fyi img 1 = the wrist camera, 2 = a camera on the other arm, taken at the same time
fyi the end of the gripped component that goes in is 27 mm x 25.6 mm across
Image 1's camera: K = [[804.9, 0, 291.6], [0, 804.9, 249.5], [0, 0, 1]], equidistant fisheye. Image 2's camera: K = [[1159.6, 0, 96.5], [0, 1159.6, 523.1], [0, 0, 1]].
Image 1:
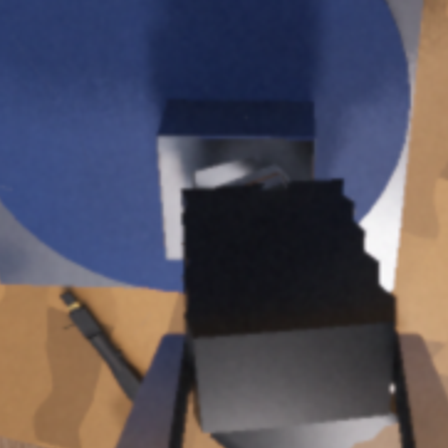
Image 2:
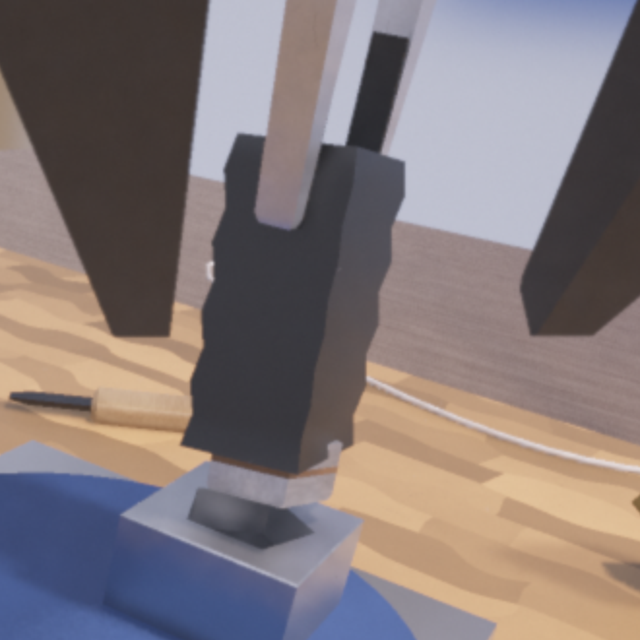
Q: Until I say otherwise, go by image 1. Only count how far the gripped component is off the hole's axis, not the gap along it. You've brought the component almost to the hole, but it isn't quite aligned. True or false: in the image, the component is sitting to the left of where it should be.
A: False
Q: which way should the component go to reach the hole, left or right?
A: left
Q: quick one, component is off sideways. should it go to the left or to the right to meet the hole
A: to the left
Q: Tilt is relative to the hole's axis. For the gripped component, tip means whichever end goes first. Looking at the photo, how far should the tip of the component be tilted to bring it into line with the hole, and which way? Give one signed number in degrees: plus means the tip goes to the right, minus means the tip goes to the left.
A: 7.0°
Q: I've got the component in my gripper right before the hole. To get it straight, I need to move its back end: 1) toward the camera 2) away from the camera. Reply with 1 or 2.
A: 2
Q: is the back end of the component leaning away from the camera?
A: no
